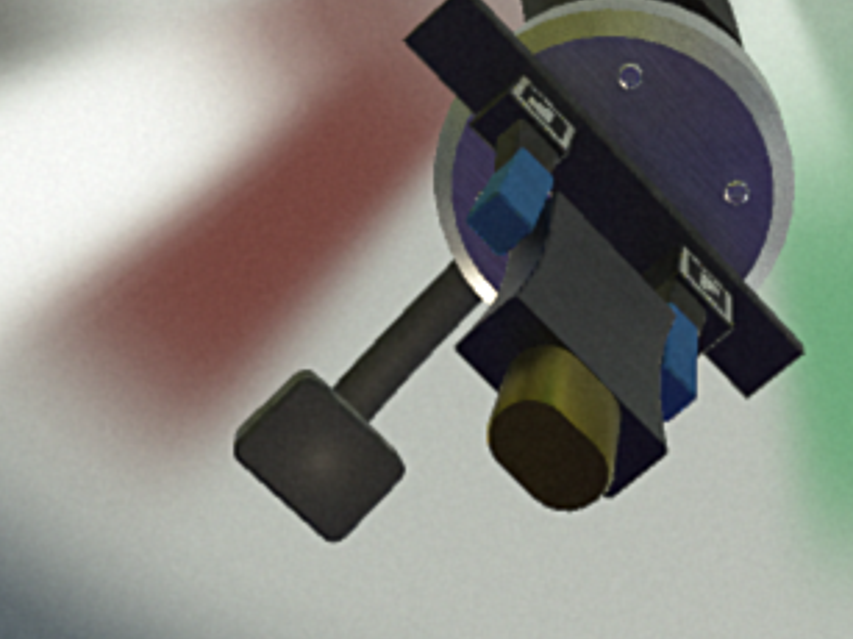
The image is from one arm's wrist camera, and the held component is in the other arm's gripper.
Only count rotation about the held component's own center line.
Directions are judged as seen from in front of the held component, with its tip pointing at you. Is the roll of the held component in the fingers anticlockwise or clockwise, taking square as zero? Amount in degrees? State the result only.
0°
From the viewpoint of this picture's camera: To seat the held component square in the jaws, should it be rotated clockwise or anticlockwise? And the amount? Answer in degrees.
0°
